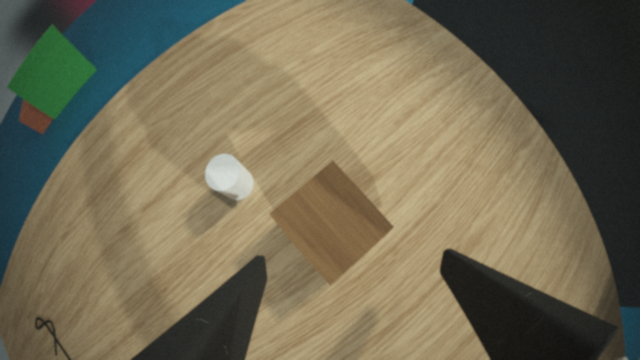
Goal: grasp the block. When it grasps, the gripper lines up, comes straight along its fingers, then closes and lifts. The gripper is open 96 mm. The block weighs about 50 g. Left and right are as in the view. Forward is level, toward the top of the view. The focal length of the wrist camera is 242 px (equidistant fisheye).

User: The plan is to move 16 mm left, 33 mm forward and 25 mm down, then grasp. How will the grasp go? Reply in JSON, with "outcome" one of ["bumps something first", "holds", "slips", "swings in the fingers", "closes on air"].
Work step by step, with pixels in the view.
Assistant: Open fingertips: (252, 211) and (399, 209)
Their height above the table: 13 mm
Way in: clear.
The fingers overlap it by 28 mm from their tips.
Width at the pads: 68 mm
Once gripped, the pads press on it head-on.
Weight: about 50 g
Center of mass: (330, 223)
The pads can hold that.
Answer: {"outcome": "holds"}
